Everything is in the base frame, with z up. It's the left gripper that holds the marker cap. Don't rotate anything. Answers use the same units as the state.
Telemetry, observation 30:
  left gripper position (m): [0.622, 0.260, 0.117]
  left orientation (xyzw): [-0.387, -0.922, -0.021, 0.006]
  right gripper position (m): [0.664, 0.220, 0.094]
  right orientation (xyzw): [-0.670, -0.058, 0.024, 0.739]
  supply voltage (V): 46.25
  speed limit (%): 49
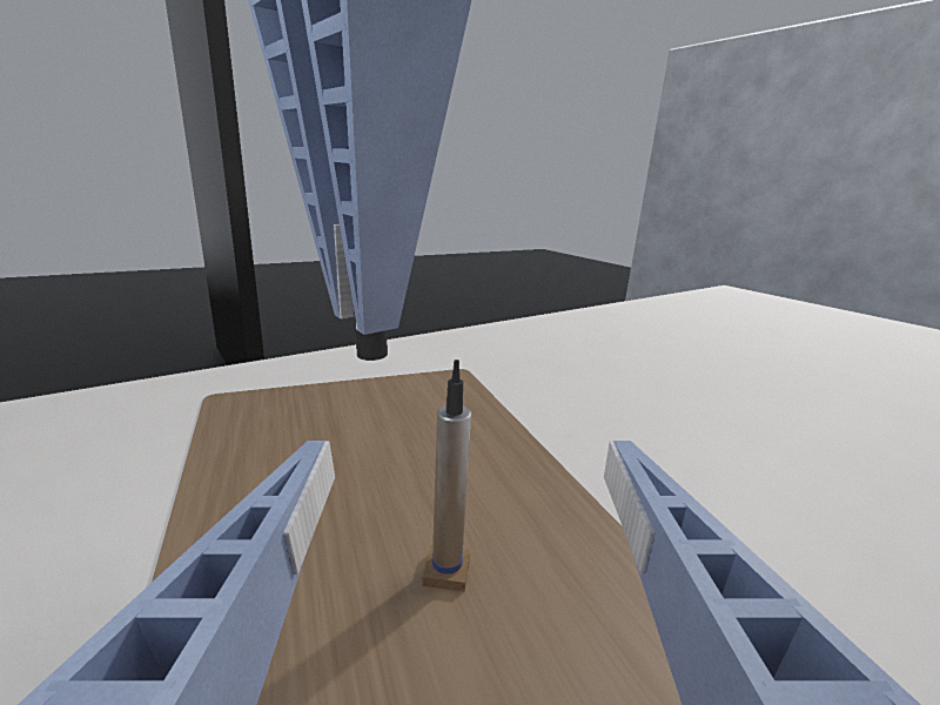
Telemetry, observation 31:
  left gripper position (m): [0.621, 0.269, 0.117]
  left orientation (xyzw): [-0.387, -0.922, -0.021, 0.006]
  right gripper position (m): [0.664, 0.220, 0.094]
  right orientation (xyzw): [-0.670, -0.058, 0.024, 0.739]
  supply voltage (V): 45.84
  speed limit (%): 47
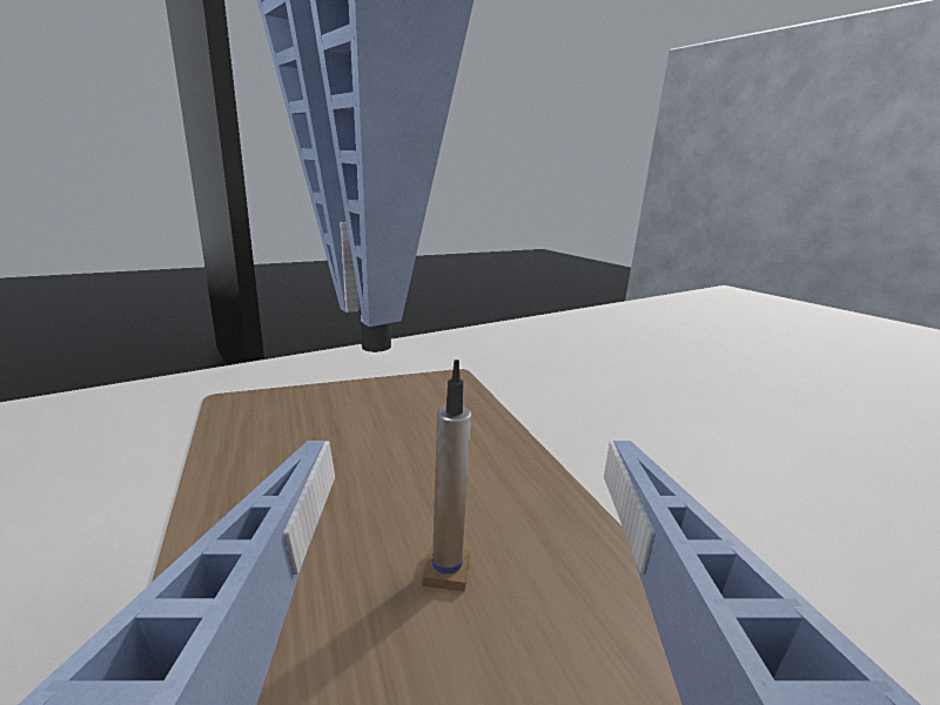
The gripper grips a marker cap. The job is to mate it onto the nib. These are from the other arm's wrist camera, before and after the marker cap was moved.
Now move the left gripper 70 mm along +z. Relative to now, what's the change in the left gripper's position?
[0.000, 0.000, 0.070]
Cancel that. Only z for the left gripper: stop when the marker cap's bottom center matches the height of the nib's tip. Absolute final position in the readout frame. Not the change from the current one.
[0.621, 0.269, 0.114]
